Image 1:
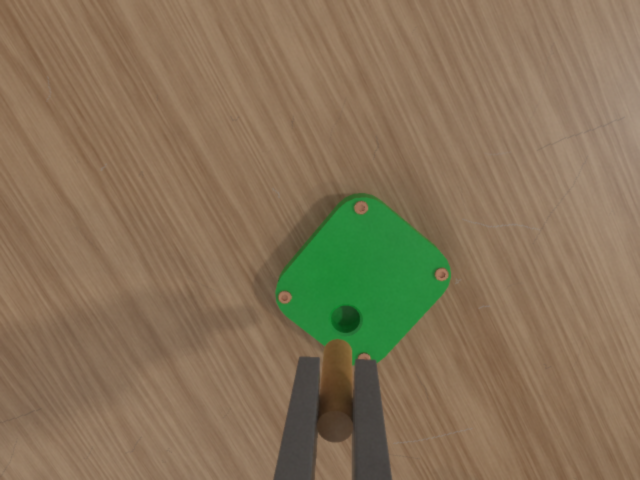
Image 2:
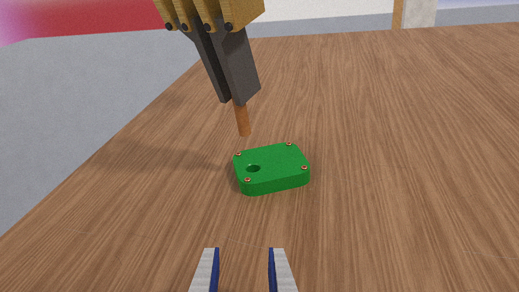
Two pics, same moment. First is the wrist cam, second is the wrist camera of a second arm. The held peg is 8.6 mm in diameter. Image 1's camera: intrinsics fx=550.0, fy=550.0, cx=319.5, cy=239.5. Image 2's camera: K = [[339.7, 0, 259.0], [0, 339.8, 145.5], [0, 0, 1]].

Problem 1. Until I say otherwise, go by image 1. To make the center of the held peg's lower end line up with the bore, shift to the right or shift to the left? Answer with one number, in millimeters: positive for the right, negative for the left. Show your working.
Tip at (337, 352), bore at (345, 320)
Gap along the axis ≈ 26.9 mm
Pushed straight in, it lands at (336, 319)
Its miss has a component of 9.3 px to the left
Scale that way ≈ 2.85 px/mm
Offset = 9.3 / 2.85 = 3.3 mm
So: +3.3
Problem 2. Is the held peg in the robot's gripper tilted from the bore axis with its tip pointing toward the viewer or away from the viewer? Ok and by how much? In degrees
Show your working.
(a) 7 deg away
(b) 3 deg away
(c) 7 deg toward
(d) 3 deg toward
If it were straight, the held peg would be seen about 24° from end-on
It's seen about 27° from end-on
Its rear end leans 27 - 24 = 3° away from the viewer, so its tip points toward the viewer
So: d
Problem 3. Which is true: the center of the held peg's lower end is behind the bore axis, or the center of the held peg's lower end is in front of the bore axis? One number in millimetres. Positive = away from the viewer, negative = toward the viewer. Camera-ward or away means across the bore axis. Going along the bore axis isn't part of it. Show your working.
Image 1: tip at (337, 352), bore at (345, 320)
Image 2: tip at (245, 133), bore at (253, 167)
Let g be the gap along the axis, d the offset away from image 1's camera, and s the offset to the right in image 1
s ≈ -3.2 mm
In image 1 it looks 9.3 mm out along the axis: 0.36 g + 0.93 d + 0.02 s = 9.3
In image 2 it looks 23.9 mm out along the axis: 0.84 g - 0.43 d - 0.34 s = 23.9
Solving: g = 27.0 mm, d = -0.4 mm
So: -0.4
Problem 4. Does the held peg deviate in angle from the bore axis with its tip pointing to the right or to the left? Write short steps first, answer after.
Tip at (337, 352)
30 mm back along its center line: (335, 406)
If it were straight, that would be at (340, 402)
The difference has a component of 4.6 px to the left
At about 4.0 px/mm, that's 4.6 / 4.0 = 1.2 mm
Its rear end leans asin(1.2 / 30) = 2° that way, so its tip points to the right
So: right
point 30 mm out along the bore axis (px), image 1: (348, 357)
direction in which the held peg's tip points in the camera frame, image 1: [0.05, -0.26, 0.96]
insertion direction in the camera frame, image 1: [0.01, -0.22, 0.97]
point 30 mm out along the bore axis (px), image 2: (248, 130)
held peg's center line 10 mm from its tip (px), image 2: (242, 120)
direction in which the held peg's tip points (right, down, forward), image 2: [0.15, 0.86, 0.50]
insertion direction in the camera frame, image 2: [0.10, 0.86, 0.49]
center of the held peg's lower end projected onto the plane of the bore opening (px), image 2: (249, 166)
